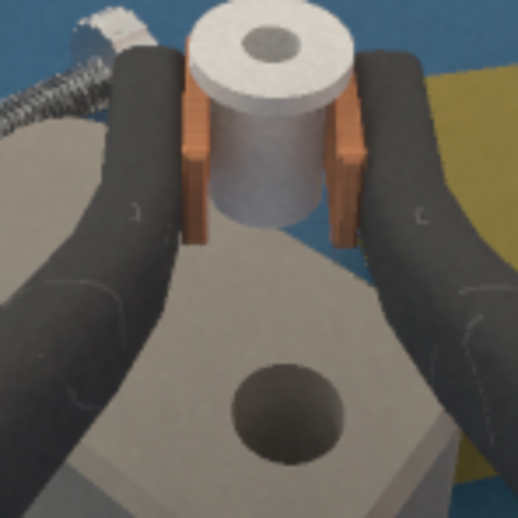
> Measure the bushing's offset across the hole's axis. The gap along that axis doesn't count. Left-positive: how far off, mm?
4 mm
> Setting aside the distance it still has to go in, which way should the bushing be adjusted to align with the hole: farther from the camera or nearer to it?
Nearer
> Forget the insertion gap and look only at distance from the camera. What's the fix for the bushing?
Move it toward the camera.
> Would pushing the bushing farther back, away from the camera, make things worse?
Yes
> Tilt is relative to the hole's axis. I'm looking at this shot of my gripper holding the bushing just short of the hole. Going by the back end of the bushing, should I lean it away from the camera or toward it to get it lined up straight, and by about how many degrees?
Toward the camera, 3°
